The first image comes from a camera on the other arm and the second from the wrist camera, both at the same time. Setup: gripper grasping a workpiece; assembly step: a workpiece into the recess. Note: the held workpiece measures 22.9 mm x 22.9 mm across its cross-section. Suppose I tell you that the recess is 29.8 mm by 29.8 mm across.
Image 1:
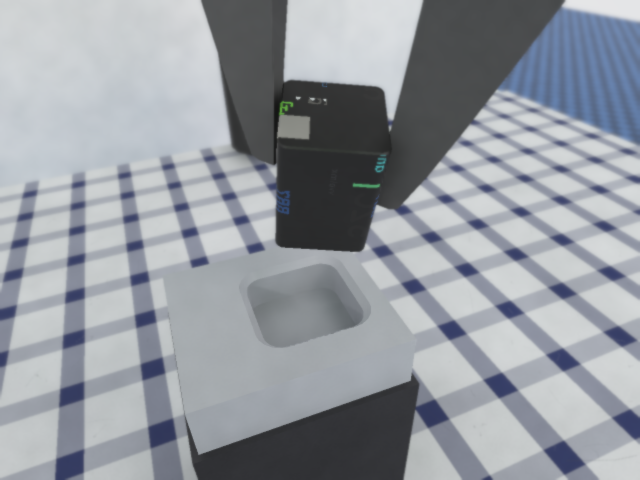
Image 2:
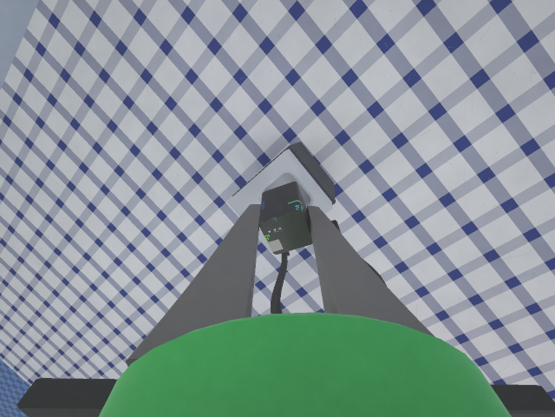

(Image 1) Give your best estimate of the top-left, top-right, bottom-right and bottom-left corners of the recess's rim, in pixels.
[241, 278], [330, 255], [370, 316], [267, 347]
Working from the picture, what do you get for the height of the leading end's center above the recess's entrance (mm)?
26.0 mm
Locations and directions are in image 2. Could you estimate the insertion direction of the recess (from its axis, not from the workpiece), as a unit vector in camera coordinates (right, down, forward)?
[0.20, -0.29, 0.93]
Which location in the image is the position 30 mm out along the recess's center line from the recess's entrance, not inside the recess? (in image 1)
[297, 210]
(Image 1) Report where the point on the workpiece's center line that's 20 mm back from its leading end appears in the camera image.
[328, 160]
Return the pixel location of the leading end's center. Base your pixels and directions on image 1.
[320, 216]
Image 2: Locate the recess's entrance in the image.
[284, 198]
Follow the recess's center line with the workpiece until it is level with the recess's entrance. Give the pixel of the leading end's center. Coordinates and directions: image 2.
[291, 192]
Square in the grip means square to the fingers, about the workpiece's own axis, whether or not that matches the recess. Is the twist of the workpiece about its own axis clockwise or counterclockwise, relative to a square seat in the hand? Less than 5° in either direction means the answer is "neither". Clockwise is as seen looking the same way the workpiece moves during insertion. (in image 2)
Counterclockwise
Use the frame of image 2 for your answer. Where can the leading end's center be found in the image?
[284, 201]
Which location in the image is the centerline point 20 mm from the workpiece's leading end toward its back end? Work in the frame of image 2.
[286, 219]
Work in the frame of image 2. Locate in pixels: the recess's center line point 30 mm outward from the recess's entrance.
[276, 211]
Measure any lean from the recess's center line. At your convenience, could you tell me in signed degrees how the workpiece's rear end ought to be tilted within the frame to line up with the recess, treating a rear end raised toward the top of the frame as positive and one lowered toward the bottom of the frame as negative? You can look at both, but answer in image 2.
+13°
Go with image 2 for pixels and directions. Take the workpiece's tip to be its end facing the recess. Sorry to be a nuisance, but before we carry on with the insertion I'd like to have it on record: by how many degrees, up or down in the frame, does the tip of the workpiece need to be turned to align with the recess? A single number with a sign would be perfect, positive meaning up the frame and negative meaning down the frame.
-13°
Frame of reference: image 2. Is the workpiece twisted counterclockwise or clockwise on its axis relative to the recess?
Clockwise
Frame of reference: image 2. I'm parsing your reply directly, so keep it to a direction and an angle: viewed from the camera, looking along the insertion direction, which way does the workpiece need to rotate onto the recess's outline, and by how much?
counterclockwise 21°
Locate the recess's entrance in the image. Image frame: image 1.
[302, 296]
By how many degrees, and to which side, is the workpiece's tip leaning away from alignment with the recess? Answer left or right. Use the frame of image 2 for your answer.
12 degrees, left
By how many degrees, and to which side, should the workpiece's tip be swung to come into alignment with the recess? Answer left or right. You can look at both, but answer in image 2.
12 degrees, right
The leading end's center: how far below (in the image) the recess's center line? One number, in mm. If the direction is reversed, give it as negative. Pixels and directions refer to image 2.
-5.0
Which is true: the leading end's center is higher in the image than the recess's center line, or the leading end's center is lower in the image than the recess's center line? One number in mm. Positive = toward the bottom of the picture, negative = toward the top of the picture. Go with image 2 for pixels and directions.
-5.0
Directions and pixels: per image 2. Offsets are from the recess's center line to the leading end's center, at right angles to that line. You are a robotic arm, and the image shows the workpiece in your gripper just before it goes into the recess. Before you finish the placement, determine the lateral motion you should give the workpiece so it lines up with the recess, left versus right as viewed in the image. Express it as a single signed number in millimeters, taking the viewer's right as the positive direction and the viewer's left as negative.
-4.4 mm
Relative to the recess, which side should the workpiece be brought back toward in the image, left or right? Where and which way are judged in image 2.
Left
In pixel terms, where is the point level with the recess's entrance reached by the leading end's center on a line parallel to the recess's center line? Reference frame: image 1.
[322, 288]
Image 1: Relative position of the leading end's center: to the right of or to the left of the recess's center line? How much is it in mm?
Right, 6.0 mm
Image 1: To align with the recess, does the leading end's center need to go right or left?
Left
